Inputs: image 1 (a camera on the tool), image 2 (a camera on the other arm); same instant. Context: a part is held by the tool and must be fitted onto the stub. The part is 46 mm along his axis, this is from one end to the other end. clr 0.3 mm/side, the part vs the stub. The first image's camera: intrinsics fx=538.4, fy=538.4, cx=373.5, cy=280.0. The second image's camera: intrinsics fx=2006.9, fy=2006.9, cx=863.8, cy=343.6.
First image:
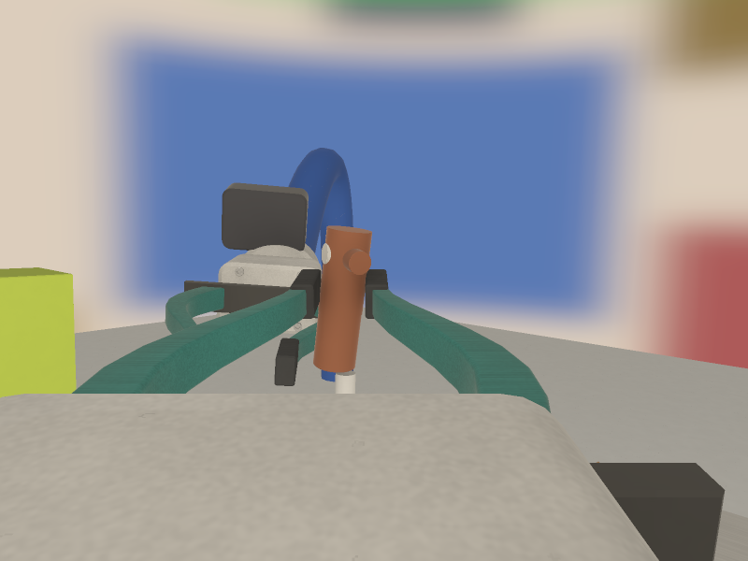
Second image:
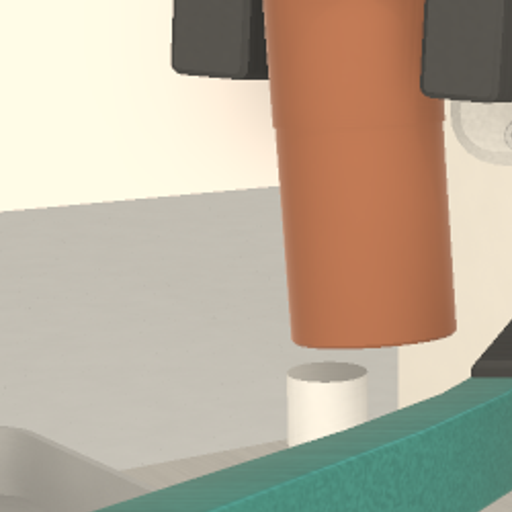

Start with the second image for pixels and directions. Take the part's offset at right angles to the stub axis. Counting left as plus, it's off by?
-4 mm

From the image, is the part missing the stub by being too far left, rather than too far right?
No

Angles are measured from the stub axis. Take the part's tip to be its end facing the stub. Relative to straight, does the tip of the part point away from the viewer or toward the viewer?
toward

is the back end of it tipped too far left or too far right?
left

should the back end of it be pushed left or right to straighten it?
right

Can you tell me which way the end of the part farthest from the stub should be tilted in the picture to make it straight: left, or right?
Right
